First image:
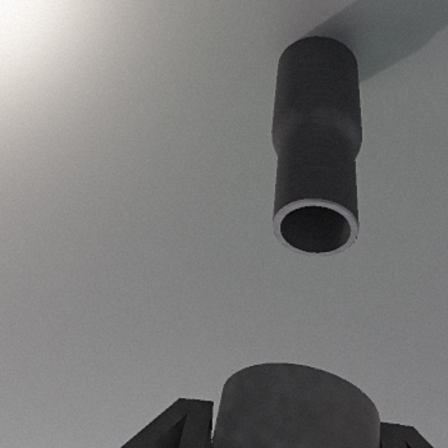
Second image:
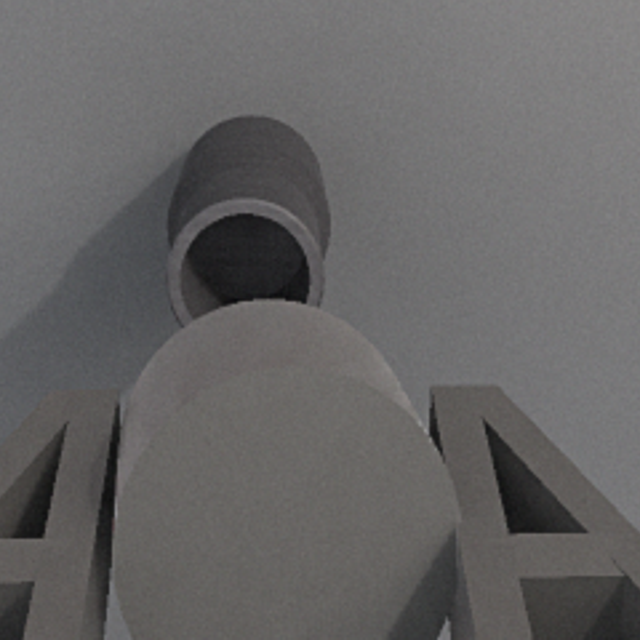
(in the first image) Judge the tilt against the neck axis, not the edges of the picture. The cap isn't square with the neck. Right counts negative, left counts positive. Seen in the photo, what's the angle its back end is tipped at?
4.9°

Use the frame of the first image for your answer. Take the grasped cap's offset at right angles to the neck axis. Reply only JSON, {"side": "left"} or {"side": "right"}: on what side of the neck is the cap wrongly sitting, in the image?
{"side": "left"}

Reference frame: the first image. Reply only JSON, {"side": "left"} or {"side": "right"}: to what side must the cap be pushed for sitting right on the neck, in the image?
{"side": "right"}

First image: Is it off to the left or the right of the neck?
left

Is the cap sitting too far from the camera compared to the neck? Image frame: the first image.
No
